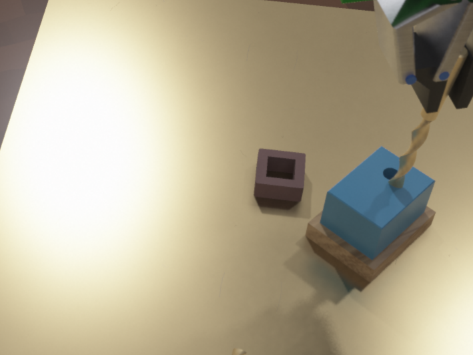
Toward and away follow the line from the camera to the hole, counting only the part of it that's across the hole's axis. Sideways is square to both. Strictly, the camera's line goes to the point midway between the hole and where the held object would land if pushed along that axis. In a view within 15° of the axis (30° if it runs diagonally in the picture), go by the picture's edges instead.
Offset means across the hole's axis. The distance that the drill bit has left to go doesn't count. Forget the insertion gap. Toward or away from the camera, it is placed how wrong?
Too much toward the camera
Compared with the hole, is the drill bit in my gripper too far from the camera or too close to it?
It's too close to the camera.
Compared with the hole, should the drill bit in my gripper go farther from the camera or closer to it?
It should go farther from the camera.
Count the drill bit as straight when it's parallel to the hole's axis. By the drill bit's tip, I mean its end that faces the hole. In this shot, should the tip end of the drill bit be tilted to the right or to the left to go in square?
It should be tilted to the right.
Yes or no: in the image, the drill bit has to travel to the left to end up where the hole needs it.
Yes
